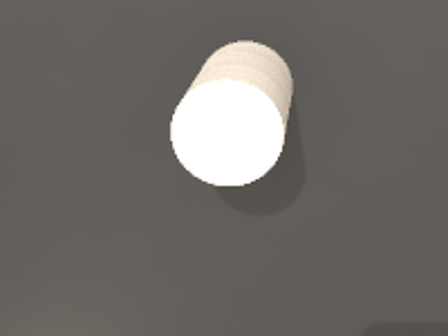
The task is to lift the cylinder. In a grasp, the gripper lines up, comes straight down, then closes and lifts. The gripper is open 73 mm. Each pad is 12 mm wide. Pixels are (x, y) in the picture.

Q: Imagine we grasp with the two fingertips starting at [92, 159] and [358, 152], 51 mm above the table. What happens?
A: The fingers miss it, and close on air.
